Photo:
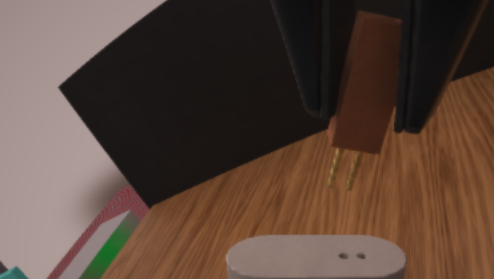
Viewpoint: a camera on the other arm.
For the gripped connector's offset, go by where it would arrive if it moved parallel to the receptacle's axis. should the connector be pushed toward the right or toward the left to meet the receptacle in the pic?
toward the right
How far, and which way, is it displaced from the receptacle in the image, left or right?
2 mm left
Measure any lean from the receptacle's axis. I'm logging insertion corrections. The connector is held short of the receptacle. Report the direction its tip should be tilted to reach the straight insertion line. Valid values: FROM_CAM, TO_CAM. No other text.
TO_CAM
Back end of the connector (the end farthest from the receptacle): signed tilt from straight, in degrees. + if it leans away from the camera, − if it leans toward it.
-11.5°
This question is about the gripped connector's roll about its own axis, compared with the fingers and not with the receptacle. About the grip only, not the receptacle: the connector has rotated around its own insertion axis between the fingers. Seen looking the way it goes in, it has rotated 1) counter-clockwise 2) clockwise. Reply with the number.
1
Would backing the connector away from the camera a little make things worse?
No
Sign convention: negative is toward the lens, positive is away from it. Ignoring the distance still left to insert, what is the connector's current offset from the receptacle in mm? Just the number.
-1
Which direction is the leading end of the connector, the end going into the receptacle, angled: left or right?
left
